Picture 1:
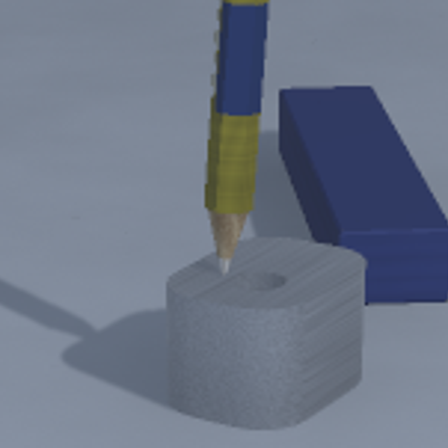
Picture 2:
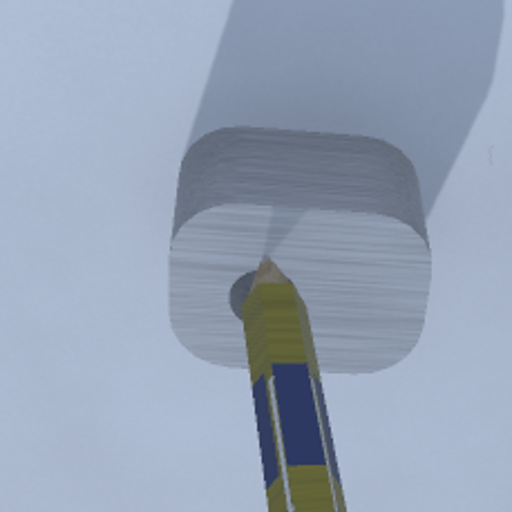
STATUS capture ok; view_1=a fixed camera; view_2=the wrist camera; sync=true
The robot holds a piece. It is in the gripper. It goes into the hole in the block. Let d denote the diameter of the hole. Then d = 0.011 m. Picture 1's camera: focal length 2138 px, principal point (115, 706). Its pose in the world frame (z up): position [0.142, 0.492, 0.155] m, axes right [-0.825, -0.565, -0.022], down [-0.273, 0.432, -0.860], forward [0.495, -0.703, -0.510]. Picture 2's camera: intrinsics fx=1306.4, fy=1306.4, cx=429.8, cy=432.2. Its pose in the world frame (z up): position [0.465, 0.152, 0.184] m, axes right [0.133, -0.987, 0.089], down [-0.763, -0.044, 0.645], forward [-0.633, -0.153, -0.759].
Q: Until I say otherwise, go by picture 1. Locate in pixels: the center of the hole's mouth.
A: (258, 281)

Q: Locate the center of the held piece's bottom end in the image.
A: (223, 273)

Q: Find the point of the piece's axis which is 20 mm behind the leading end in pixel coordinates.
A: (231, 171)

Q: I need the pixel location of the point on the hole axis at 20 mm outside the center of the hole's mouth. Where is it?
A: (260, 180)

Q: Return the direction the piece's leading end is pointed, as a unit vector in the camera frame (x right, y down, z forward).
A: [-0.05, 0.89, 0.45]

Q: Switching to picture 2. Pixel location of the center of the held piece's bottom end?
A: (265, 256)

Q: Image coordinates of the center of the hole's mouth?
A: (264, 299)

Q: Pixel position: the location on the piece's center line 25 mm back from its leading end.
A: (282, 357)

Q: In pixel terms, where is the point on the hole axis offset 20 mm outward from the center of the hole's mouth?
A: (262, 377)

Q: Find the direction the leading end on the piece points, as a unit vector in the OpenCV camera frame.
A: [-0.18, -0.66, 0.73]

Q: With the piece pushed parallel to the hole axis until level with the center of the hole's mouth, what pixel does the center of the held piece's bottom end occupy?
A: (265, 255)

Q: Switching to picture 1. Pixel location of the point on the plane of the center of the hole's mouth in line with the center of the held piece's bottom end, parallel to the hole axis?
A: (223, 274)

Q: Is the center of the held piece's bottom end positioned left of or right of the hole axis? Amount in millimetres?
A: 6.9 mm left

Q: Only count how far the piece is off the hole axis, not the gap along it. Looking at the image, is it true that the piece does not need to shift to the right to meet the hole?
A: No

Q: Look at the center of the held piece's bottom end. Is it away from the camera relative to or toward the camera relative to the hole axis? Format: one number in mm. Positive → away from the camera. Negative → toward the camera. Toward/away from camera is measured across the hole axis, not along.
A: 4.0

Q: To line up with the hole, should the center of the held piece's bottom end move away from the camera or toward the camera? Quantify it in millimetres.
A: 4.0 mm toward

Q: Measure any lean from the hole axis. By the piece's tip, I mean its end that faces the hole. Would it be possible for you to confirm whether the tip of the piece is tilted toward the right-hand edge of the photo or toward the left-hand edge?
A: It is tilted toward the left-hand edge.

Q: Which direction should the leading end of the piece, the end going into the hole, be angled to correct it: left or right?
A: right

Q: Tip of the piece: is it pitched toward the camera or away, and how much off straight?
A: Toward, 4°

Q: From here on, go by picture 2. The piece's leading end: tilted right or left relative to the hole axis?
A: left

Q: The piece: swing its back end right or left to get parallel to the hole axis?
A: left
